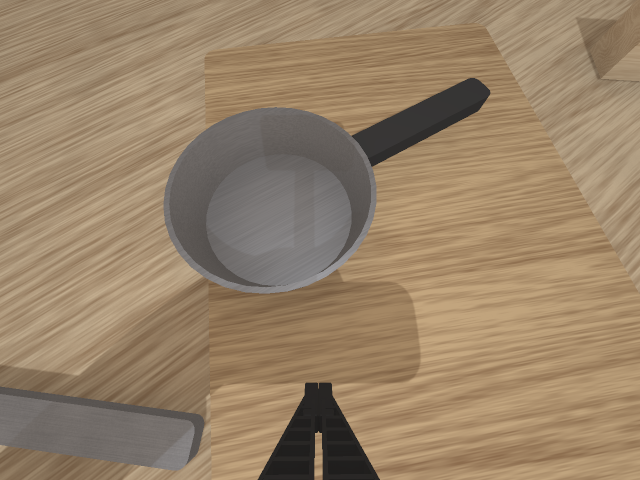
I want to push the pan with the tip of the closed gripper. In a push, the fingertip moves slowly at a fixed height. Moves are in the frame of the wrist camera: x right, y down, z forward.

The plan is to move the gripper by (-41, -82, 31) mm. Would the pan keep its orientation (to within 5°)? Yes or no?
No

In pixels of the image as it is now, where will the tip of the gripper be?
(259, 244)

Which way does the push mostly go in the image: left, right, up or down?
up

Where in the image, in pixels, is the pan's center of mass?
(289, 201)

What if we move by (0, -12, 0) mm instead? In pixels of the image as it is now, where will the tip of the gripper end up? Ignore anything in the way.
(318, 369)

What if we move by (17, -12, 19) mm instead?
(344, 354)

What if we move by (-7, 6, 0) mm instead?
(305, 400)

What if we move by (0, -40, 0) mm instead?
(318, 320)
